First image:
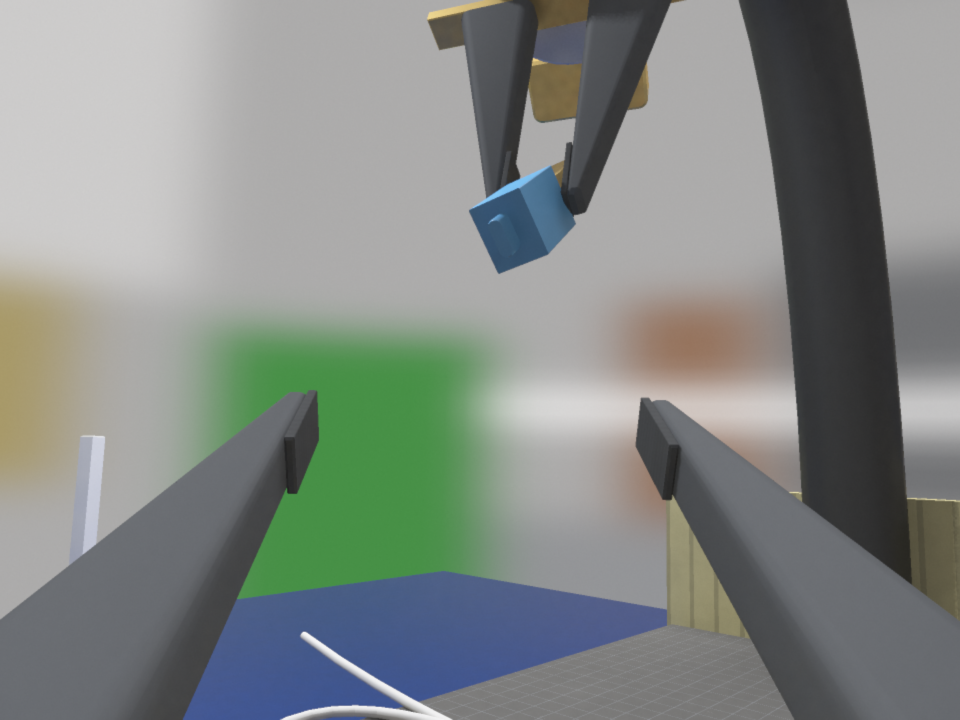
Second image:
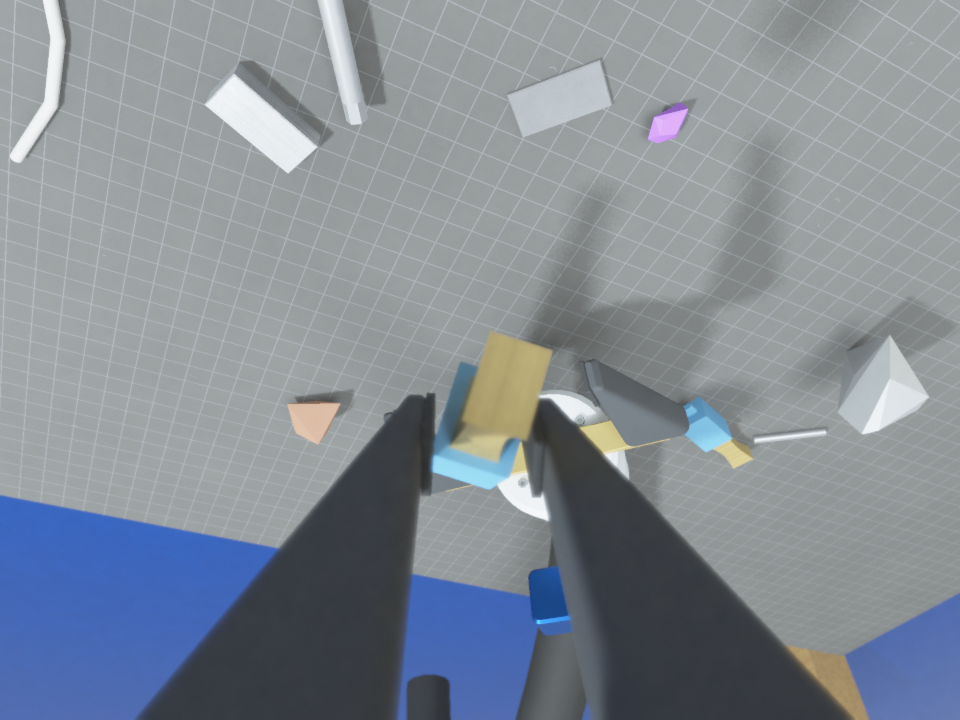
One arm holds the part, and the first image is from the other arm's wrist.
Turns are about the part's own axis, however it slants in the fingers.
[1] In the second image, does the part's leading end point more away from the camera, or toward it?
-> away
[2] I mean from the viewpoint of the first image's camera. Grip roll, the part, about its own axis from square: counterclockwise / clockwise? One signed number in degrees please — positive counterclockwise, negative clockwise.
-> 16
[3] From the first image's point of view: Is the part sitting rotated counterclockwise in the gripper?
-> yes
